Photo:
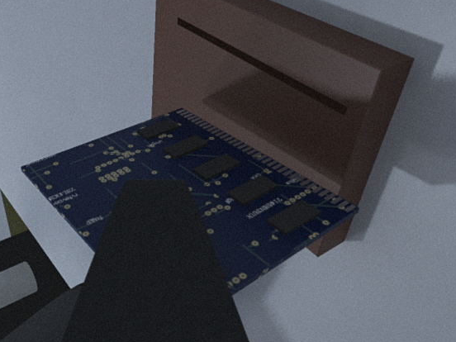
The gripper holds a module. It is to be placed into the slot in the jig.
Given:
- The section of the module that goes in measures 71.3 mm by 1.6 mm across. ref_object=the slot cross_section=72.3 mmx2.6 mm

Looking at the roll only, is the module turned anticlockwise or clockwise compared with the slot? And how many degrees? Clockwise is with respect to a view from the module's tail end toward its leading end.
5° anticlockwise
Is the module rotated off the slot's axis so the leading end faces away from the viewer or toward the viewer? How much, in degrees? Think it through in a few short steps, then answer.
If it were straight, the module would be seen about 51° from end-on
It's seen about 50° from end-on
Its tail end leans 51 - 50 = 1° toward the viewer, so its leading end points away from the viewer
=> 1° away
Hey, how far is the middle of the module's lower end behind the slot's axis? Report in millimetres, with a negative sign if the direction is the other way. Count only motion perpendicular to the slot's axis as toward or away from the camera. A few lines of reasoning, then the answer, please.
Leading end at [255, 151], slot at [247, 58]
Gap along the axis ≈ 5.3 mm
Pushed straight in, it lands at [268, 146]
Its miss has a component of 8.4 px away from the viewer
Scale that way ≈ 2.22 px/mm
Offset = 8.4 / 2.22 = 3.8 mm
=> 3.8
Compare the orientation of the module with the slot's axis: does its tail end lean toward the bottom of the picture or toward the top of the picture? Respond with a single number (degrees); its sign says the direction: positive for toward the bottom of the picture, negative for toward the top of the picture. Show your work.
Leading end at [255, 151]
50 mm back along its center line: [118, 216]
If it were straight, that would be at [113, 209]
The difference has a component of 7.2 px toward the bottom of the picture
At about 3.9 px/mm, that's 7.2 / 3.9 = 1.8 mm
Its tail end leans asin(1.8 / 50) = 2° that way, so its leading end points toward the top of the picture
=> 2
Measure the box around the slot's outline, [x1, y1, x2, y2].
[178, 17, 345, 115]
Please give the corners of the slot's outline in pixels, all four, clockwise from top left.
[178, 17], [345, 106], [343, 115], [178, 24]
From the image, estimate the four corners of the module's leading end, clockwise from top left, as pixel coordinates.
[184, 109], [354, 204], [353, 209], [184, 113]
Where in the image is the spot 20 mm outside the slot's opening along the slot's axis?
[195, 73]
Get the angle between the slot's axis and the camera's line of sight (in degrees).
48
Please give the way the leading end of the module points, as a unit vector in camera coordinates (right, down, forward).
[0.81, -0.33, 0.49]
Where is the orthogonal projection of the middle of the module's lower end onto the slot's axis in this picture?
[234, 62]
